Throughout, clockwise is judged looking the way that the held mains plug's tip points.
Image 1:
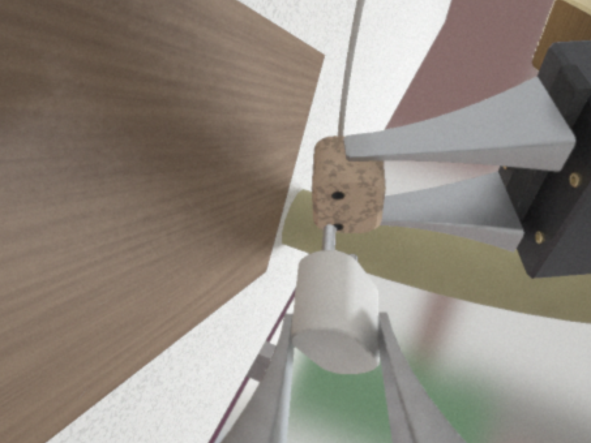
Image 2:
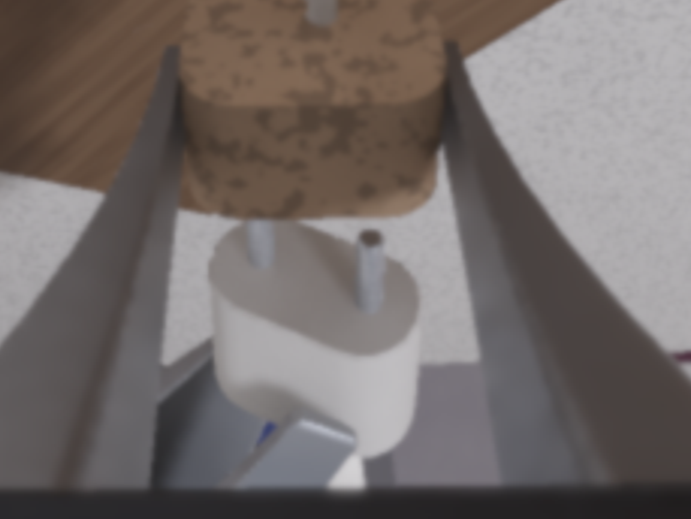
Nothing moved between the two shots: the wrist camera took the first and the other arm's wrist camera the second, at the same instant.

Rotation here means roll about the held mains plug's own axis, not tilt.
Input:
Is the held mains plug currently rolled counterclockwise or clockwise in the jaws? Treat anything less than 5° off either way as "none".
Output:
counterclockwise
